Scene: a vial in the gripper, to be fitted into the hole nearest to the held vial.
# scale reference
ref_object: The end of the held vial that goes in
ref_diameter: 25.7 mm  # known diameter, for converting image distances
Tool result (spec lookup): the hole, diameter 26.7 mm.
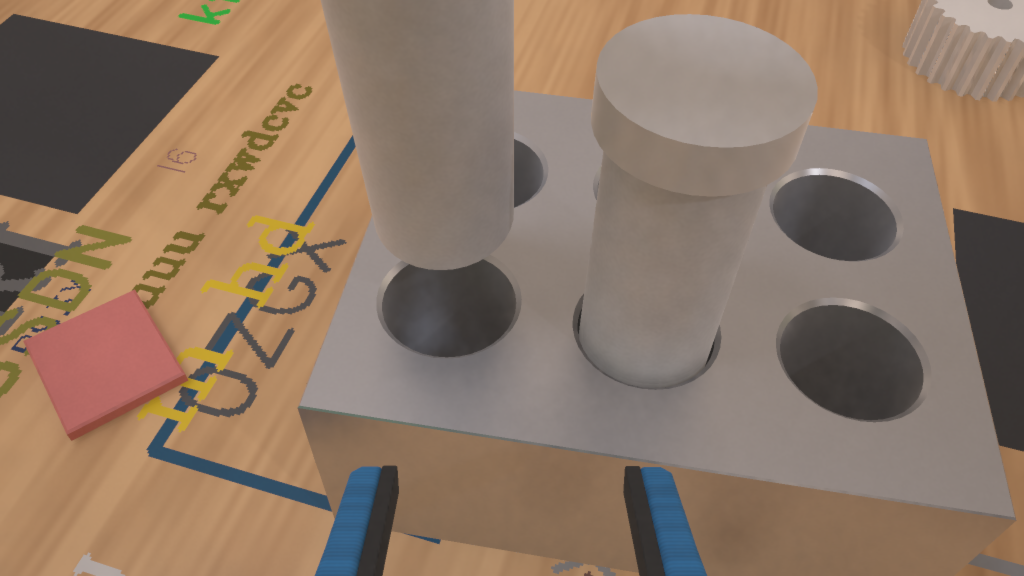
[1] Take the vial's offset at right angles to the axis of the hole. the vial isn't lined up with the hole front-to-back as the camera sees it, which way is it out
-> back, away from the camera

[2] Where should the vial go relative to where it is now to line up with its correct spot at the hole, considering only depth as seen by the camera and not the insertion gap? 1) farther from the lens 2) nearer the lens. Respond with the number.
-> 2

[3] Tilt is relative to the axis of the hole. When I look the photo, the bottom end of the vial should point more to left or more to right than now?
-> left

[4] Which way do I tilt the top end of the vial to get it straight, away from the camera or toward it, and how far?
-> Away from the camera, 8 degrees

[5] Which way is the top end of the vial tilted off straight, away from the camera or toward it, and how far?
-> Toward the camera, 8 degrees

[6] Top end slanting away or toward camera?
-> toward
